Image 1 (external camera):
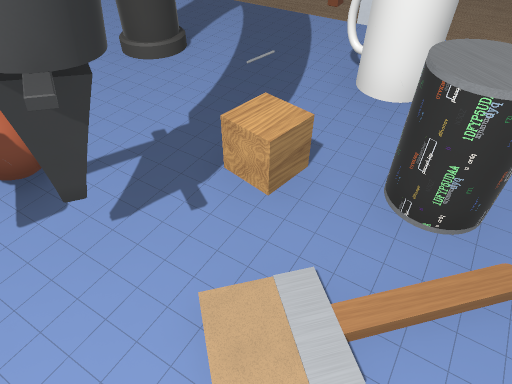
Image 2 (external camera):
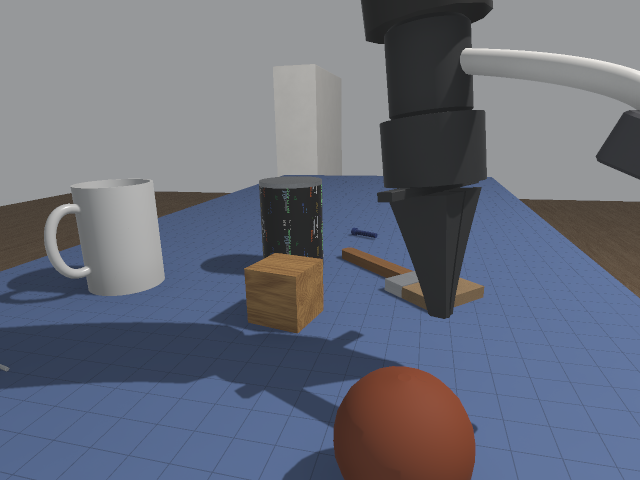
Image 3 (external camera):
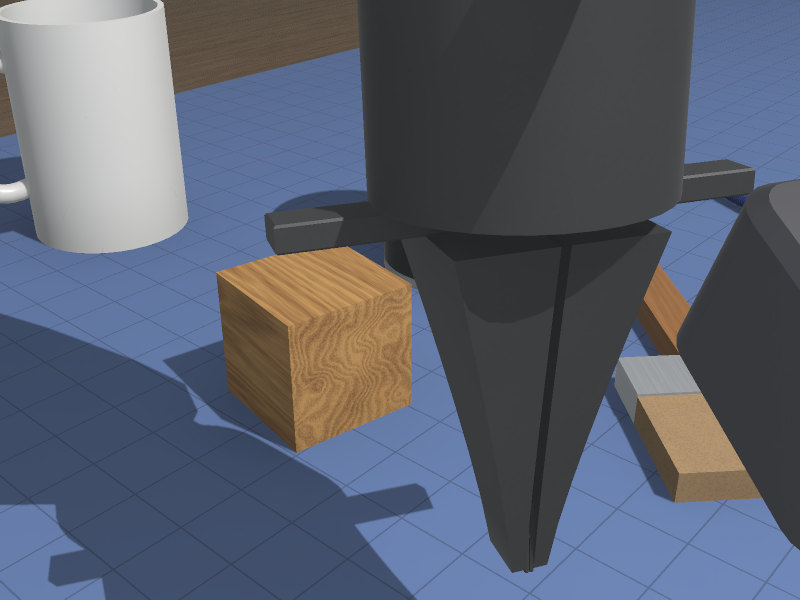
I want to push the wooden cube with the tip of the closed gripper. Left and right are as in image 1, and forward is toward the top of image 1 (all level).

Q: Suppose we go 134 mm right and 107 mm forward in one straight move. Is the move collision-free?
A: No.
